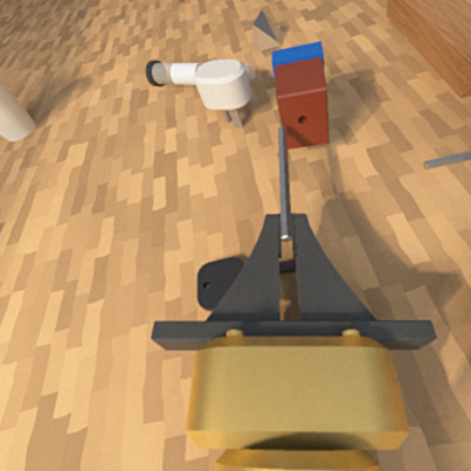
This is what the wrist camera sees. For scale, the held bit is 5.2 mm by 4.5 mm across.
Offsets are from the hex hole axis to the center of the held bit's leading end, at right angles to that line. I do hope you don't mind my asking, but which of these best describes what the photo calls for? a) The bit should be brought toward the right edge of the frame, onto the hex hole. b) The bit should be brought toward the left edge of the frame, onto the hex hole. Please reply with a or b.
a
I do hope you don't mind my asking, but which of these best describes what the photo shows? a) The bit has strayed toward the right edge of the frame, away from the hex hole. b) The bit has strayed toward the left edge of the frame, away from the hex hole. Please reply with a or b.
b
